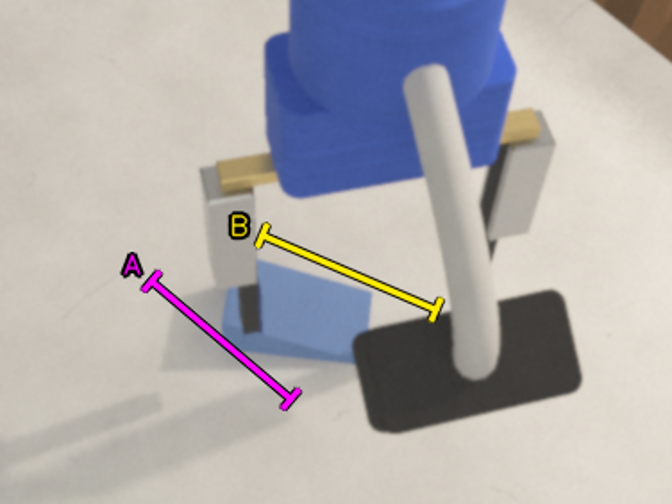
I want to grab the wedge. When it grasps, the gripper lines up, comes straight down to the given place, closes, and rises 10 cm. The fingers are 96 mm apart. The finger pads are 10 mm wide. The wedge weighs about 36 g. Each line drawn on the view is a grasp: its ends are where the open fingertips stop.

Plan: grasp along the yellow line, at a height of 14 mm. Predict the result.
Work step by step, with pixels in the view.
Open fingertips: [262, 235] and [436, 309]
Way in: clear.
Between the pads: nothing. They close 5 mm short of it.
Answer: The fingers miss it, and close on air.
